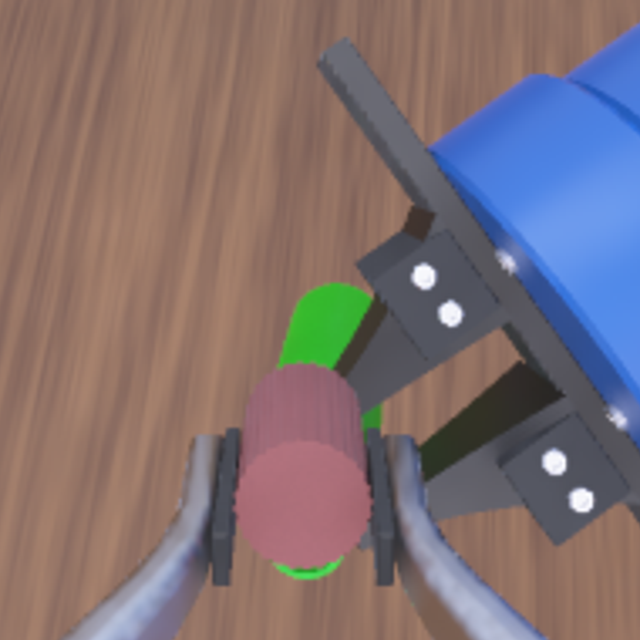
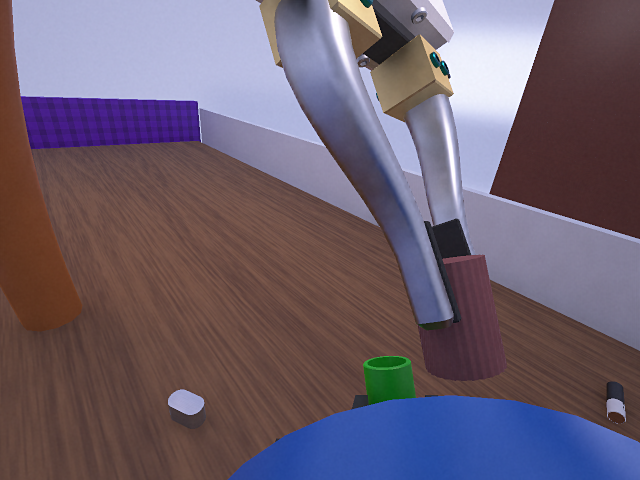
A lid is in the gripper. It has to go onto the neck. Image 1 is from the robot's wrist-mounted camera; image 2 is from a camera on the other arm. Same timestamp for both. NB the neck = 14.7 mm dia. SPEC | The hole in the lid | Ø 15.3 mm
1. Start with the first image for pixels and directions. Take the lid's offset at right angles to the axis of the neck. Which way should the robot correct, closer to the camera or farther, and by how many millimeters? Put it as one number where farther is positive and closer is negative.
+23 mm
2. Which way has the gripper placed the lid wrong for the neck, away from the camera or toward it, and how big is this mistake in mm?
Toward the camera, 23 mm.
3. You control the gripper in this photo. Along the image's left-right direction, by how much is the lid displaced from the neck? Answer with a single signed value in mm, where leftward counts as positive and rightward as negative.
+4 mm
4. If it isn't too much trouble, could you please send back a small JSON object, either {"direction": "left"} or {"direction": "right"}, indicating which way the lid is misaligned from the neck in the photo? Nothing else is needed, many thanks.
{"direction": "left"}
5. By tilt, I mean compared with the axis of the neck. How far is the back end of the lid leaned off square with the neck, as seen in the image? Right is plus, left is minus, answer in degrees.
5°
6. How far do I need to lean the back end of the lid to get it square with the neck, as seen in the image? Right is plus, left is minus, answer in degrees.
-5°
